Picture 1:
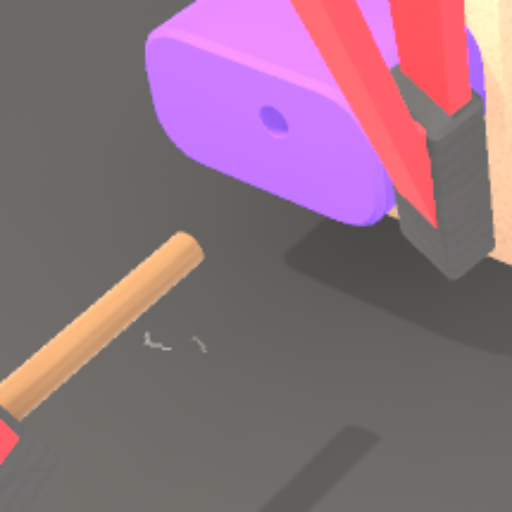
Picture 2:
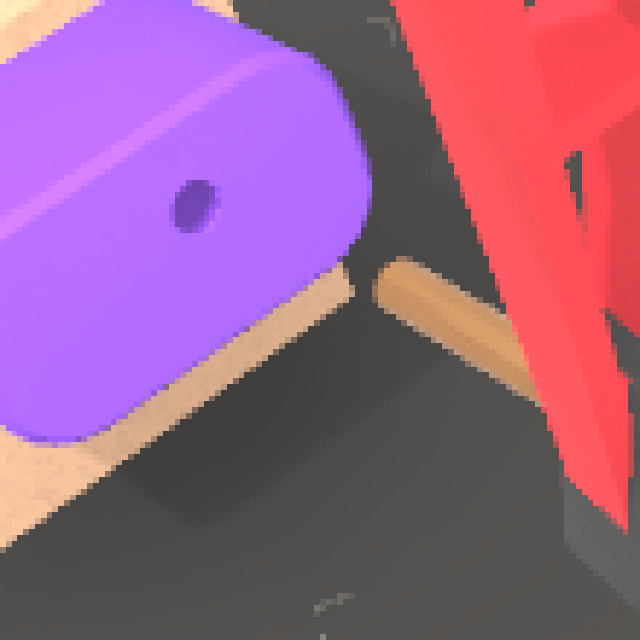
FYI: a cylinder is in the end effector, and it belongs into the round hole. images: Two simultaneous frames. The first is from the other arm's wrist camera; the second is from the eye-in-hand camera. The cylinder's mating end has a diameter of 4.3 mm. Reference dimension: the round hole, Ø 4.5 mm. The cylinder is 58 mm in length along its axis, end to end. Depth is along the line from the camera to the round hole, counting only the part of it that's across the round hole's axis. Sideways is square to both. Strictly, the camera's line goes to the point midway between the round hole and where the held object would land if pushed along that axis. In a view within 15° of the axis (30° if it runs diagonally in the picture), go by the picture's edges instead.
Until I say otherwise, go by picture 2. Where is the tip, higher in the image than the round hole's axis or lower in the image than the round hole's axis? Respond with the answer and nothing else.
Higher
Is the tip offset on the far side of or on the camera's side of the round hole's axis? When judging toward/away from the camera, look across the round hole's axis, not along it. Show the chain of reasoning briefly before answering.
Picture 2: tip at (398, 285), round hole at (196, 207)
Picture 1: tip at (189, 247), round hole at (273, 122)
Let g be the gap along the axis, d the offset away from picture 2's camera, and s the offset downward in picture 2
s ≈ -2.5 mm
In picture 2 it looks 15.9 mm out along the axis: 0.59 g + 0.81 d + 0.01 s = 15.9
In picture 1 it looks 16.3 mm out along the axis: 0.83 g + 0.14 d + 0.55 s = 16.3
Solving: g = 20.5 mm, d = 4.7 mm
=> Far side
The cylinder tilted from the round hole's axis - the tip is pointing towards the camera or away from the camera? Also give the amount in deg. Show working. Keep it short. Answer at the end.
If it were straight, the cylinder would be seen about 41° from end-on
It's seen about 42° from end-on
Its back end leans 42 - 41 = 1° away from the camera, so its tip points towards the camera
=> 1 degree towards
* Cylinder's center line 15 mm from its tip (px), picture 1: (94, 329)
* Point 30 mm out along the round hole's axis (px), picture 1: (96, 262)
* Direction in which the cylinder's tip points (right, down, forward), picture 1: [0.54, -0.53, 0.65]
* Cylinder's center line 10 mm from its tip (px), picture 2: (477, 333)
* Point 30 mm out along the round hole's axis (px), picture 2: (412, 332)
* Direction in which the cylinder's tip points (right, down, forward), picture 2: [-0.64, -0.40, 0.65]
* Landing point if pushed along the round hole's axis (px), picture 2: (254, 204)
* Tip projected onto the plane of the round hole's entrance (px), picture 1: (305, 151)
